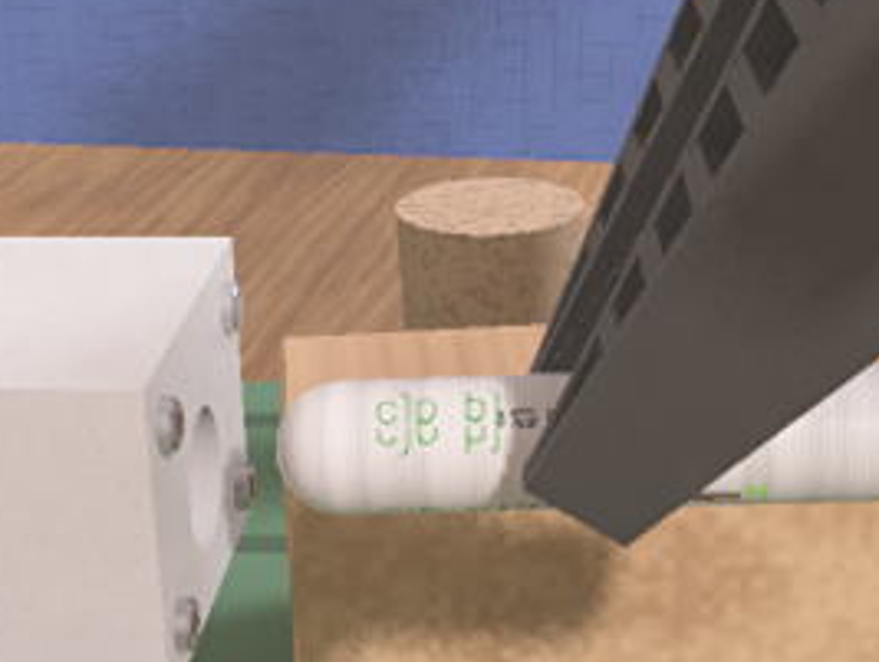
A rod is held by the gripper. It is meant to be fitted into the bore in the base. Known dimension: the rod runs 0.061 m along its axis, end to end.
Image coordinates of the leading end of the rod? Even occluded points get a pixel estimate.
(277, 450)
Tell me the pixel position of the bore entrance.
(205, 478)
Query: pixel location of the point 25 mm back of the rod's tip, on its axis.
(542, 442)
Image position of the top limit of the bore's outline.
(206, 405)
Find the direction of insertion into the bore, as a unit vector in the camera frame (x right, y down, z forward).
[-0.99, -0.02, 0.16]
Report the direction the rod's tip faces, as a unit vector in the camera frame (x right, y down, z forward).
[-0.99, 0.02, 0.11]
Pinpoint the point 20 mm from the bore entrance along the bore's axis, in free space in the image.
(411, 482)
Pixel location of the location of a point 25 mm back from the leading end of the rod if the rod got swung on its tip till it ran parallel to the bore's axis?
(542, 454)
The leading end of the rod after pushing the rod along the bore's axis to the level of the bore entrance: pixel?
(200, 448)
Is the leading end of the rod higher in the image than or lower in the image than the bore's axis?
higher
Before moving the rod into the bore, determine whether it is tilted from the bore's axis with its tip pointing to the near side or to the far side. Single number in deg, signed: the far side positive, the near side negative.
-3
